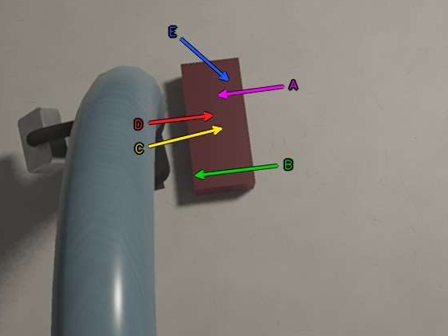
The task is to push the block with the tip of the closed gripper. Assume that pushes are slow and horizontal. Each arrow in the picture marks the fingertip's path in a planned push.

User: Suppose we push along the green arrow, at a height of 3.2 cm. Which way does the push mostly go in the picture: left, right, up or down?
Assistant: left

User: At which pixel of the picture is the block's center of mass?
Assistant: (217, 126)

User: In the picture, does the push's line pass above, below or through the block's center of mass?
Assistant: Below it

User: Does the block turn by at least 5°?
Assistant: Yes.
